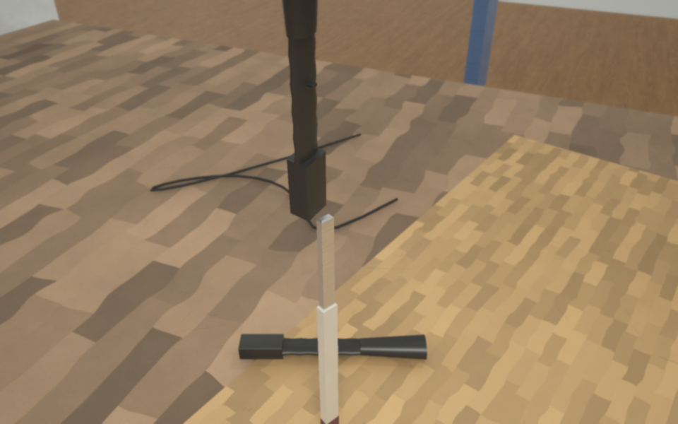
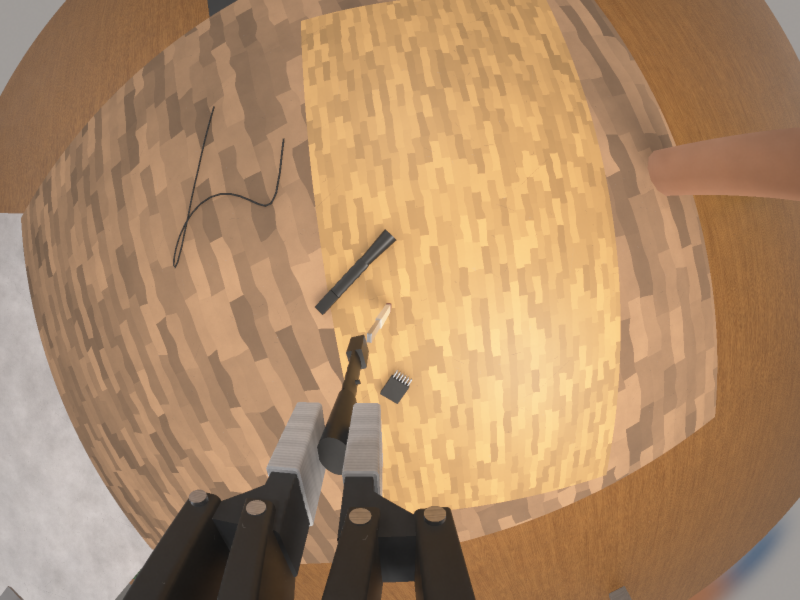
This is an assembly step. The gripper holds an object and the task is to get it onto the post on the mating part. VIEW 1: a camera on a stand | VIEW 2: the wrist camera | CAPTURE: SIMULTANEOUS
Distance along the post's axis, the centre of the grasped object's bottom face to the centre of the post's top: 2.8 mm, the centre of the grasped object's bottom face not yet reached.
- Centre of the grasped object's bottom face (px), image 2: [359, 344]
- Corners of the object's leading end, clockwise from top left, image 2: [350, 337], [364, 334], [369, 351], [355, 354]
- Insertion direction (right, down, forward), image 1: [0.00, 0.83, 0.56]
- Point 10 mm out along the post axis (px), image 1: [324, 194]
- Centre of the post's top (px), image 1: [325, 217]
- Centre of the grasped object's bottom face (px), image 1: [308, 209]
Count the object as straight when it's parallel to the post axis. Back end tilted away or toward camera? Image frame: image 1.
toward
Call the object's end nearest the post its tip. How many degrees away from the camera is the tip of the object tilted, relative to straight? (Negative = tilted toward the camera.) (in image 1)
7°
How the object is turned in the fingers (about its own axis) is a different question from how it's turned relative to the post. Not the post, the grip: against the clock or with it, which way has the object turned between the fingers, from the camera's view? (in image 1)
against
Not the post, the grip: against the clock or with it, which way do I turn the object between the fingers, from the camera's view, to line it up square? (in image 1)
with
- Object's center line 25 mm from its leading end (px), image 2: [356, 360]
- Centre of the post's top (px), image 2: [369, 338]
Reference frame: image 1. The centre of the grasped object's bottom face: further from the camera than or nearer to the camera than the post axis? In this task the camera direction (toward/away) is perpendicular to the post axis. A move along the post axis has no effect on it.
Further
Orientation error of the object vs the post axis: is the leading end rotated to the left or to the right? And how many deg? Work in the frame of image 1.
0°
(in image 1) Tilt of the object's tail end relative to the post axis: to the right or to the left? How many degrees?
0°
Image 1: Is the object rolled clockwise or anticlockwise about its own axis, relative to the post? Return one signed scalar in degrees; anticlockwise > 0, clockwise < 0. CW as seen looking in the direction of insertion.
16
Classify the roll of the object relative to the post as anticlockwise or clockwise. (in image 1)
Anticlockwise
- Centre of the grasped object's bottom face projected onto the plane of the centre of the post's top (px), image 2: [360, 343]
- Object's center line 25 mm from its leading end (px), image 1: [306, 154]
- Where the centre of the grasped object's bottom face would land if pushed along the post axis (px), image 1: [308, 215]
